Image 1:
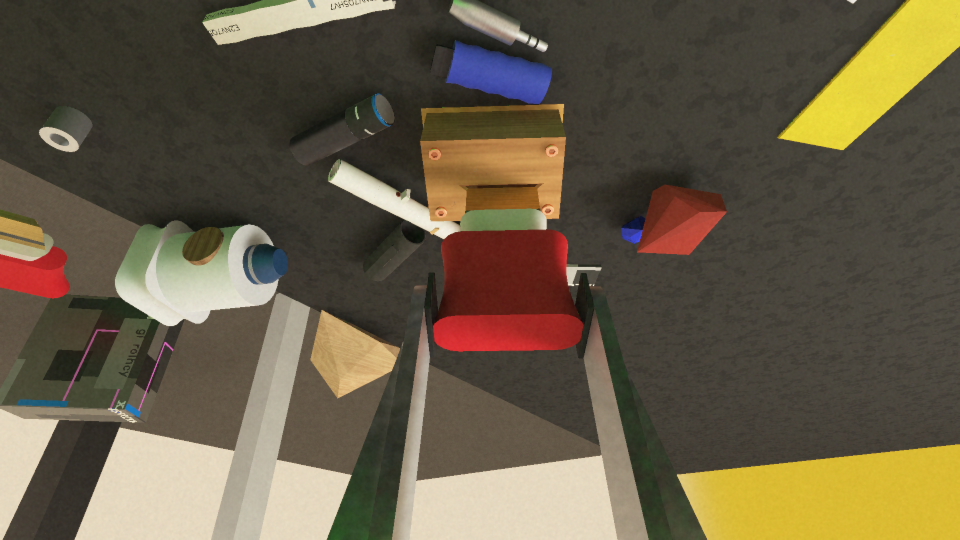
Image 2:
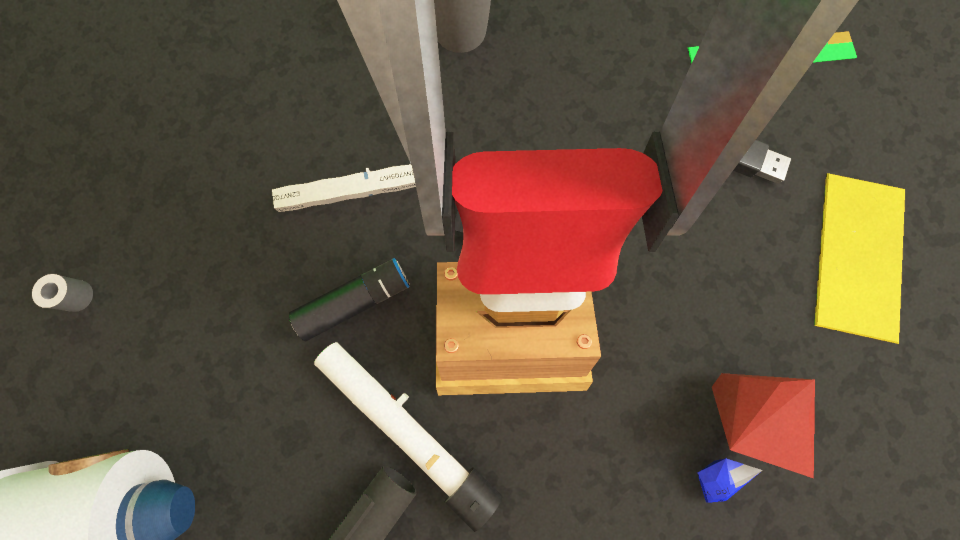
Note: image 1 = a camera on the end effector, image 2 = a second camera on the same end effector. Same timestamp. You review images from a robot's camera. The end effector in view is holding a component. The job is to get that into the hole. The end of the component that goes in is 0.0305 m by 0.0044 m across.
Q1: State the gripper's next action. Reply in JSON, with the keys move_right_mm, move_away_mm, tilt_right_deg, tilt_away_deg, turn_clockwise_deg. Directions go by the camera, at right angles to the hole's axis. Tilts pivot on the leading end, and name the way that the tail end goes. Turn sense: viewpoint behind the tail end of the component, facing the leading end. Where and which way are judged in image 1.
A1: {"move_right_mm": -0.2, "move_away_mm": 0.3, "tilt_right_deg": 0, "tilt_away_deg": 0, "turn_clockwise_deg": 0}
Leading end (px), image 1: (501, 191)
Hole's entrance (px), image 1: (501, 191)
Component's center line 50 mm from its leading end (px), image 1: (504, 267)
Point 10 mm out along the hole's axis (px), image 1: (501, 203)
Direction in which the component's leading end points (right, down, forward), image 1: [0.01, -0.66, 0.75]
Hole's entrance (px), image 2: (525, 318)
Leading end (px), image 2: (525, 316)
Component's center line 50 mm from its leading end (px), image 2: (540, 249)
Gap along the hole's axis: 0.11 cm
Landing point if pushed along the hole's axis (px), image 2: (525, 317)
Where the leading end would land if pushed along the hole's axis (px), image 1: (501, 190)

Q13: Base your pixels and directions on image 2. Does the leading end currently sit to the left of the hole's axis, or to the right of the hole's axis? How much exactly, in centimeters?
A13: Right, 0.01 cm
